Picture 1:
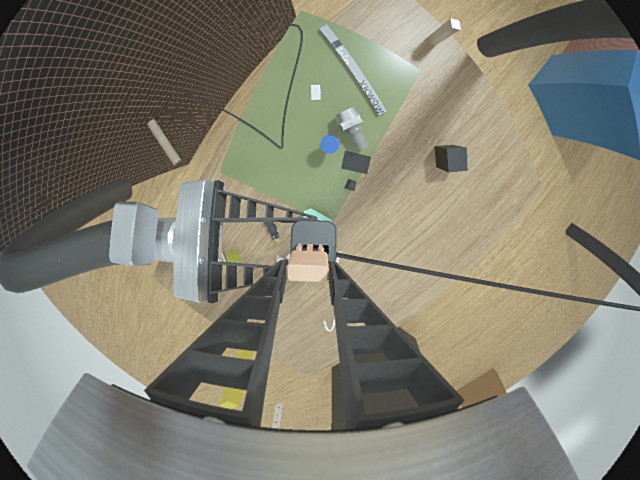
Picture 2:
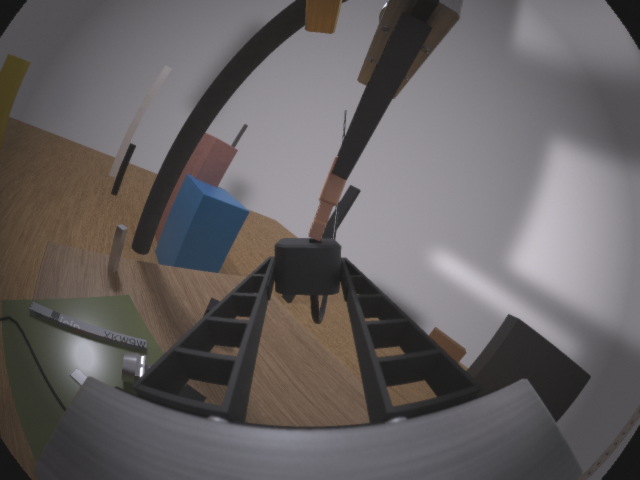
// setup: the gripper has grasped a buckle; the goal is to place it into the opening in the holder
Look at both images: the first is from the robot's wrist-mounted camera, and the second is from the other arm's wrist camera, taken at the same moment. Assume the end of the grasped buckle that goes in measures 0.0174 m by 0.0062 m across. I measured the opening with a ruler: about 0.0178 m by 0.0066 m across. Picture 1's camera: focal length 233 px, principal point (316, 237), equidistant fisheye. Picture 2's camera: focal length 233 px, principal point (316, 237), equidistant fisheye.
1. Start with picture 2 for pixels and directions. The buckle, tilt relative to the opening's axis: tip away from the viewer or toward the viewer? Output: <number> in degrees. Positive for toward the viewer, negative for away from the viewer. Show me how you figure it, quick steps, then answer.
If it were straight, the buckle would be seen about 84° from end-on
It's seen about 83° from end-on
Its rear end leans 84 - 83 = 1° toward the viewer, so its tip points away from the viewer
Final answer: -1
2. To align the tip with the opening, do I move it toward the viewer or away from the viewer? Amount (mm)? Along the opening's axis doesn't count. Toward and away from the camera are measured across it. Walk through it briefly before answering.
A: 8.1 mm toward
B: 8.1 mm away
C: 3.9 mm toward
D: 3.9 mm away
Tip at (313, 236), opening at (315, 240)
Gap along the axis ≈ 2.4 mm
Pushed straight in, it lands at (313, 241)
Its miss has a component of 0.9 px toward the viewer
Scale that way ≈ 0.23 px/mm
Offset = 0.9 / 0.23 = 3.9 mm
Final answer: D
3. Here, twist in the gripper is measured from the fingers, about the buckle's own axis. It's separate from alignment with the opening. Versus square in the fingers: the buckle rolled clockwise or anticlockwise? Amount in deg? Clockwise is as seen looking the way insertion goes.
0 degrees
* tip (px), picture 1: (310, 248)
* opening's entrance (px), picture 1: (315, 249)
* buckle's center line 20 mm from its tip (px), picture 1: (308, 259)
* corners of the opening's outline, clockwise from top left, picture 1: (302, 244), (329, 245), (328, 254), (302, 253)
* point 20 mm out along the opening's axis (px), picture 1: (316, 249)
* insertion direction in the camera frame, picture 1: [-0.03, 0.07, 1.00]
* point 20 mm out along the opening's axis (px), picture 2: (315, 202)
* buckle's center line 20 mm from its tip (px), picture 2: (327, 200)
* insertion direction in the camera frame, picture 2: [-0.02, 0.99, 0.10]
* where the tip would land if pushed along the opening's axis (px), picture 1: (310, 248)
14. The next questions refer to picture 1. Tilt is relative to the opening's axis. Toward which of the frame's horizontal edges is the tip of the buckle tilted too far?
Toward the top edge
